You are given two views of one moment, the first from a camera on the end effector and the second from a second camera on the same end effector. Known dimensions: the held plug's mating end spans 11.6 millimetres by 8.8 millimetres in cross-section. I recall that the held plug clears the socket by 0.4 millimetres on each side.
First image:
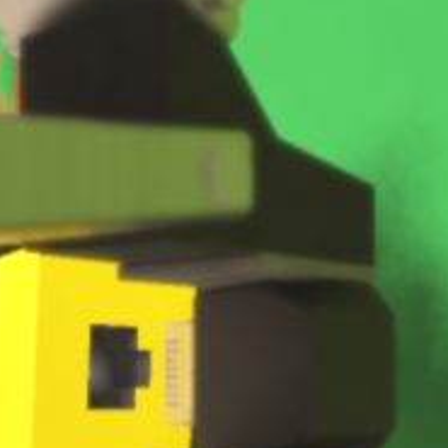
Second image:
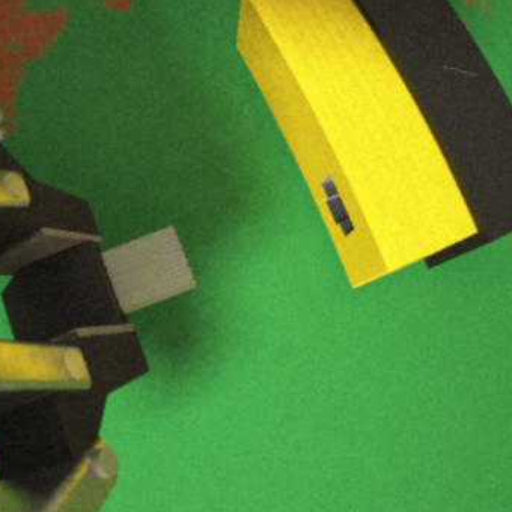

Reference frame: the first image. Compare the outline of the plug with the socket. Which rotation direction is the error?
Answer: Counterclockwise
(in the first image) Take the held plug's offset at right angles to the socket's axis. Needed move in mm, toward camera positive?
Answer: -2.9 mm
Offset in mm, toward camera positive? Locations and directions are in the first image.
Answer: 2.9 mm
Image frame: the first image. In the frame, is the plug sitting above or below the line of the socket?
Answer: Below
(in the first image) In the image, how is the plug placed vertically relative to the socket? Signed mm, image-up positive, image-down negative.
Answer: -0.9 mm
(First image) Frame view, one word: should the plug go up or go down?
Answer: up
